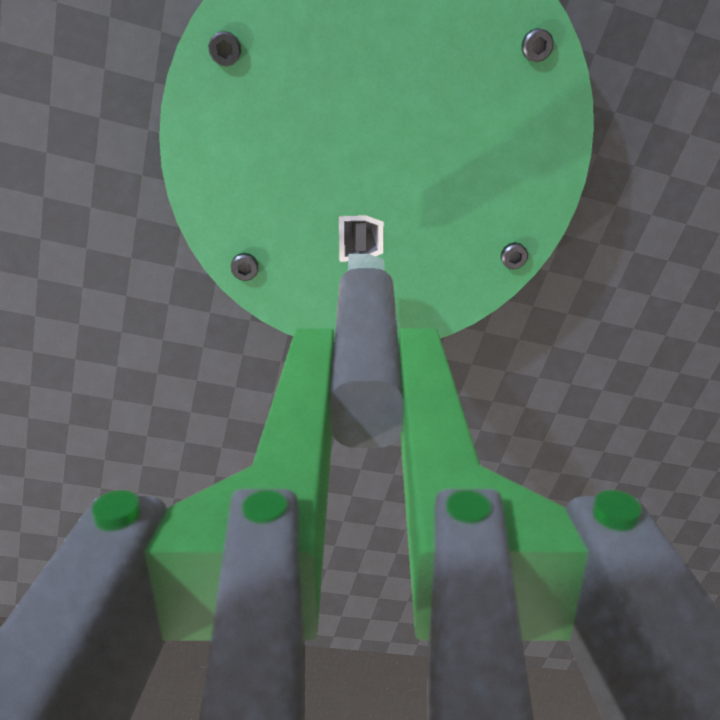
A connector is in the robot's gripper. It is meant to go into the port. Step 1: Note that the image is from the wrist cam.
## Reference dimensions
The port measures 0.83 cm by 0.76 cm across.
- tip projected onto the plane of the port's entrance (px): (361, 253)
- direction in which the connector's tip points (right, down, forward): [0.00, -0.48, 0.88]

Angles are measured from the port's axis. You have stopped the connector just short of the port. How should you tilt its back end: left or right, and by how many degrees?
Right, 6°

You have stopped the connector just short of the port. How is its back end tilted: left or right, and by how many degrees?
Left, 6°
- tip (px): (366, 271)
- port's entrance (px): (361, 238)
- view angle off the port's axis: 21°

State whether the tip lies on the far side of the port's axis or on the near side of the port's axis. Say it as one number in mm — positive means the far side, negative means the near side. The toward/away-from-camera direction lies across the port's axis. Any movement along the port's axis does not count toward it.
3.5

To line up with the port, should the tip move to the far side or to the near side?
near side
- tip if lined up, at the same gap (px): (366, 255)
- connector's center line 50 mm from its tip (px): (366, 401)

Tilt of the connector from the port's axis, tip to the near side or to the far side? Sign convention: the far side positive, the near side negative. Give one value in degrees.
2

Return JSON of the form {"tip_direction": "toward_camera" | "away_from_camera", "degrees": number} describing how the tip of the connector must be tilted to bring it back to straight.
{"tip_direction": "toward_camera", "degrees": 2}
